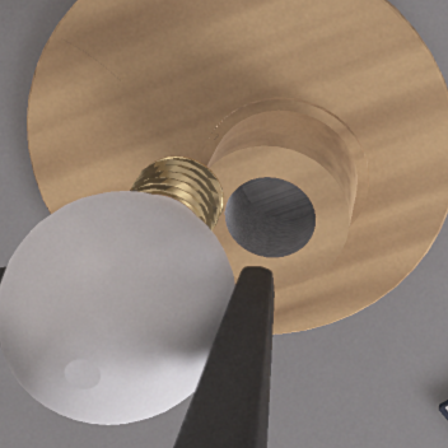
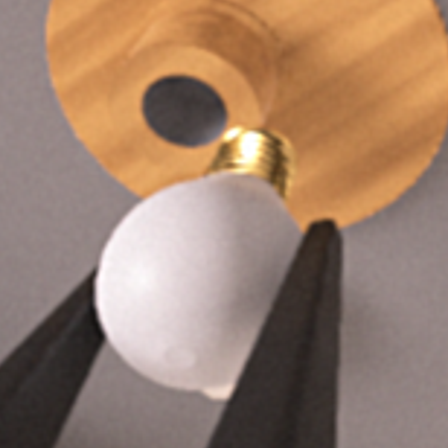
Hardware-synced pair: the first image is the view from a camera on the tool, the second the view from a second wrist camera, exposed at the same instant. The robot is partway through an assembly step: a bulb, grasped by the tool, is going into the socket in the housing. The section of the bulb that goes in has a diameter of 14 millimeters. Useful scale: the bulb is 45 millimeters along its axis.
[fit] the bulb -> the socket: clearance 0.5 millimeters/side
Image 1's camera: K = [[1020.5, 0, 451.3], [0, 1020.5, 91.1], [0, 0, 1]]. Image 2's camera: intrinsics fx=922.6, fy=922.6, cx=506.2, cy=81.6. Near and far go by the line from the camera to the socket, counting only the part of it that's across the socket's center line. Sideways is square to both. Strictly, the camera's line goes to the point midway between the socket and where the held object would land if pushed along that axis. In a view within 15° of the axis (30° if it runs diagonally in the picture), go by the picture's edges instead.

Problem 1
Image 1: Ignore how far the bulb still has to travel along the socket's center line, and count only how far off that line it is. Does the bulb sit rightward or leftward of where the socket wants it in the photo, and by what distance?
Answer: Leftward, 14.5 mm
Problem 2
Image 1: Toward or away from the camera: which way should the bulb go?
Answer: Away from the camera
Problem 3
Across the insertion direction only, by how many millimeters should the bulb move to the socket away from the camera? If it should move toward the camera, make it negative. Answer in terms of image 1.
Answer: +2.0 mm
